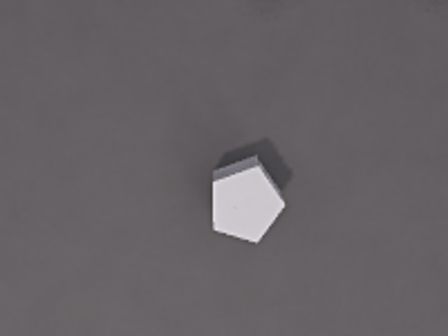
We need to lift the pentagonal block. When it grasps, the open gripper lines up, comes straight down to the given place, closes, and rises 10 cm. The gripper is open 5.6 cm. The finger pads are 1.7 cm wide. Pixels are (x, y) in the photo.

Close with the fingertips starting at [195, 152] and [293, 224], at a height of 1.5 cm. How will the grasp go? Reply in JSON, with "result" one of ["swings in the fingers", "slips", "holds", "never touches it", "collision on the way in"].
{"result": "holds"}
